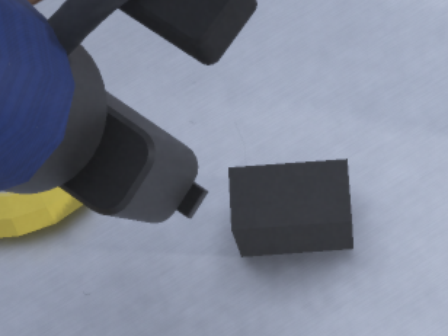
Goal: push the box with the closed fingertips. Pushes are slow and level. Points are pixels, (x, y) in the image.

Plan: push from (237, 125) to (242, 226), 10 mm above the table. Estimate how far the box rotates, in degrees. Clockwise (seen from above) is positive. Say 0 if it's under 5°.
-61
